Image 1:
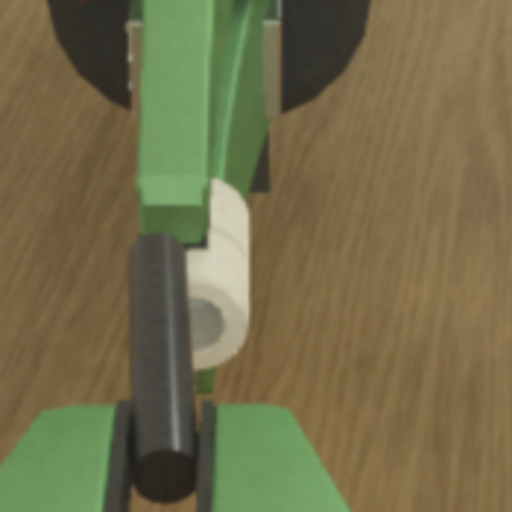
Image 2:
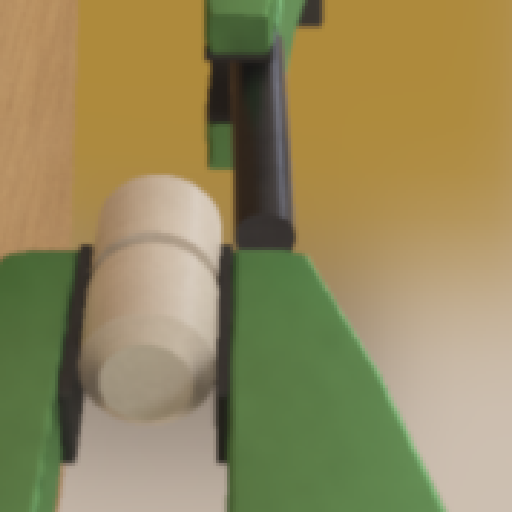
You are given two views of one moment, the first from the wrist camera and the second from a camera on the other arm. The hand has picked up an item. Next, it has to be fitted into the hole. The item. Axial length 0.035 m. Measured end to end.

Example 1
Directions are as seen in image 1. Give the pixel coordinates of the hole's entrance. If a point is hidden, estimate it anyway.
[192, 325]
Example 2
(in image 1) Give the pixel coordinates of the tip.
[157, 258]
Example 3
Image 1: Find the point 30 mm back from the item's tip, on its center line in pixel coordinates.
[164, 438]
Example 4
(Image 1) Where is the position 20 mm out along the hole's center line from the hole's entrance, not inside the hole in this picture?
[186, 437]
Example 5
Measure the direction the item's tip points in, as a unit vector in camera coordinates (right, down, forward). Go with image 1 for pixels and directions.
[-0.08, -0.56, 0.83]
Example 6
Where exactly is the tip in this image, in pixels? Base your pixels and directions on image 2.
[264, 238]
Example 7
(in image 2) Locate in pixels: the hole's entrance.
[159, 226]
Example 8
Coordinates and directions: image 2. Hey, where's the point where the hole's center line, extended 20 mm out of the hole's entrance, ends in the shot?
[168, 120]
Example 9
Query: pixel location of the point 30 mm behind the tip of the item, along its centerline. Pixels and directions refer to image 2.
[258, 73]
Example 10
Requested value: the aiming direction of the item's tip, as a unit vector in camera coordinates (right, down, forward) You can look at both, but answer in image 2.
[0.02, 0.56, -0.83]
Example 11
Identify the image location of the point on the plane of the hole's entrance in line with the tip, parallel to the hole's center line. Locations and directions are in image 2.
[265, 255]
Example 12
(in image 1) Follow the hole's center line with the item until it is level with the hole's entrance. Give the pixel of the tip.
[158, 244]
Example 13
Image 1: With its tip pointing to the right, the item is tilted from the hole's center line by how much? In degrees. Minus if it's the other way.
-4
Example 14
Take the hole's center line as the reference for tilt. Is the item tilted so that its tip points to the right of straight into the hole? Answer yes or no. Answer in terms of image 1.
no
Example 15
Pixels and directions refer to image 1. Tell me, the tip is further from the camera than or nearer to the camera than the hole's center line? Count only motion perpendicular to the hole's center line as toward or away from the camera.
nearer
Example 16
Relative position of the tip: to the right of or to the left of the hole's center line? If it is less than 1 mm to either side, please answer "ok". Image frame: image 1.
left
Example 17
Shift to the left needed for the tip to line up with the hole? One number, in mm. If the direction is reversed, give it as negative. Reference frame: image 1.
-4.1
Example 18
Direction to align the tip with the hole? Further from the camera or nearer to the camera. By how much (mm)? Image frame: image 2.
nearer, 2.7 mm
